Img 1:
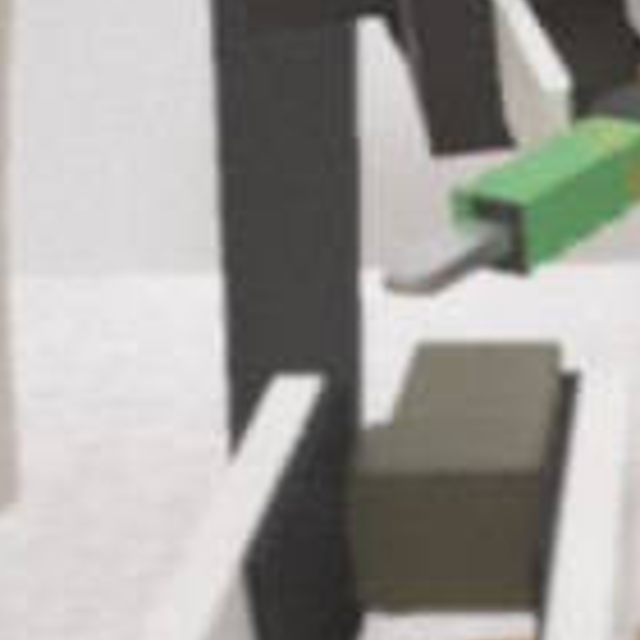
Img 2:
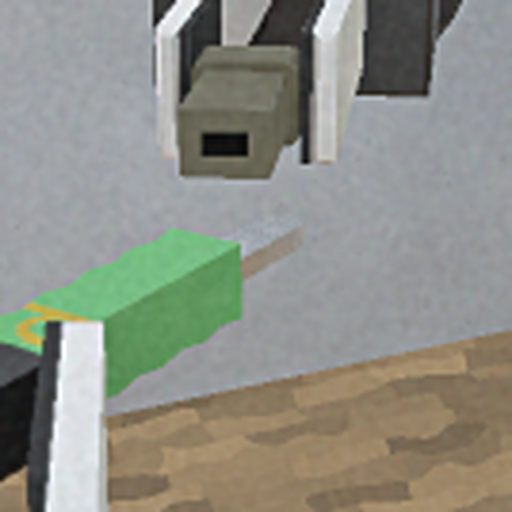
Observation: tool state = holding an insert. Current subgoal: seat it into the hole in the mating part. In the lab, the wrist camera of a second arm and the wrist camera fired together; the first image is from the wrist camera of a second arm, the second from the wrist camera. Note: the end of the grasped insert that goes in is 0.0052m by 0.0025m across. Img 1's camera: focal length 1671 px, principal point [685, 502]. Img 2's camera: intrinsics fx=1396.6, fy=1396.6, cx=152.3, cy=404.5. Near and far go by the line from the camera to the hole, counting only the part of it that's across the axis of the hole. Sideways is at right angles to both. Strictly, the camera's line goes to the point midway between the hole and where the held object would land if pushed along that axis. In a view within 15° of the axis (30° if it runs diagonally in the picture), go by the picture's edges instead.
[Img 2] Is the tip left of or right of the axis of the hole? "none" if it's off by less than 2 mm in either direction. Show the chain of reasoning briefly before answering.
Tip at [294, 224], hole at [224, 144]
Gap along the axis ≈ 24.0 mm
Pushed straight in, it lands at [317, 151]
Its miss has a component of 88.6 px right
Scale that way ≈ 8.11 px/mm
Offset = 88.6 / 8.11 = 10.9 mm
Answer: Right

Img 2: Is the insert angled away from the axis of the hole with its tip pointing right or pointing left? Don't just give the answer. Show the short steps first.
Tip at [294, 224]
30 mm back along its center line: [114, 324]
If it were straight, that would be at [253, 348]
The difference has a component of 138.4 px left
At about 10.9 px/mm, that's 138.4 / 10.9 = 12.7 mm
Its back end leans asin(12.7 / 30) = 25° that way, so its tip points right
Answer: Right

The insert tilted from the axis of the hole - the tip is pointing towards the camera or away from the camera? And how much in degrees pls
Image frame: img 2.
11° towards
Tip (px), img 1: [396, 287]
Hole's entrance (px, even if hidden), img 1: [491, 391]
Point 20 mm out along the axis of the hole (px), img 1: [515, 296]
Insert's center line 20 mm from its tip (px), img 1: [512, 220]
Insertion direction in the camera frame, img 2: [0.21, -0.48, 0.85]
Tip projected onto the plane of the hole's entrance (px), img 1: [349, 399]
